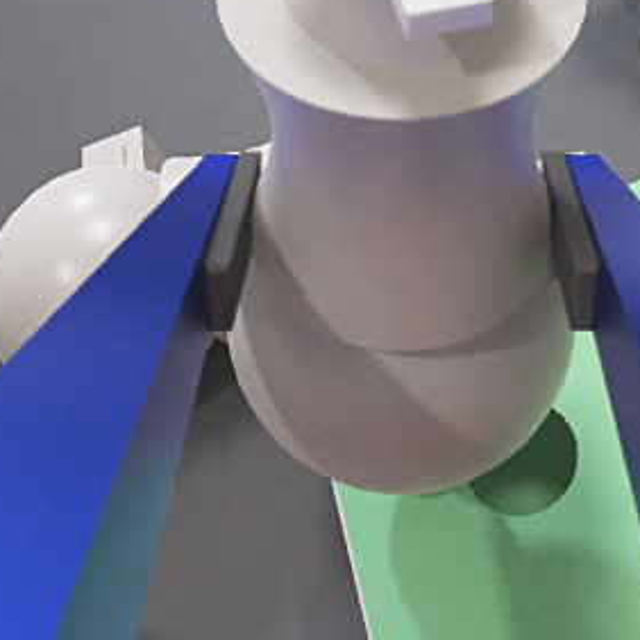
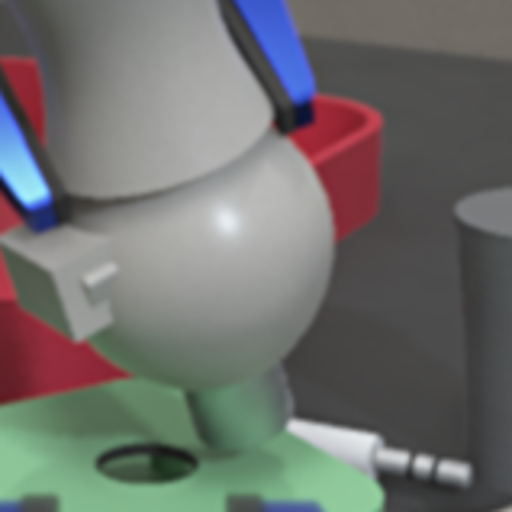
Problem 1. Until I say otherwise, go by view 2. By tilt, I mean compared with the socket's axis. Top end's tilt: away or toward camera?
toward
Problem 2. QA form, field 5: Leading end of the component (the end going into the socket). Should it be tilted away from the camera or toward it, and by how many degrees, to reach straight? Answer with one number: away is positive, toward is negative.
-11°
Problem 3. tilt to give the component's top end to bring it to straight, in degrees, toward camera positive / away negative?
-11°
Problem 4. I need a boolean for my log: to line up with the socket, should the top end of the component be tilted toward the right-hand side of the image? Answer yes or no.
yes
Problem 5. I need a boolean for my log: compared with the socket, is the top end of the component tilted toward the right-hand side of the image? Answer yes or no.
no
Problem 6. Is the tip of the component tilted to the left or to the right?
The tip is tilted to the right.
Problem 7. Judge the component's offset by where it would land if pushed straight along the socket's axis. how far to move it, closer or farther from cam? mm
closer, 2.2 mm
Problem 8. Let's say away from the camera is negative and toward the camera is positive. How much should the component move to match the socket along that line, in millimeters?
+2.2 mm
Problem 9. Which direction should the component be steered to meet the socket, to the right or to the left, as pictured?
It should be steered to the left.
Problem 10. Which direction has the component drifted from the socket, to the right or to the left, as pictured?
It has drifted to the right.
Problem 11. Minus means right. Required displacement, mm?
11.9 mm
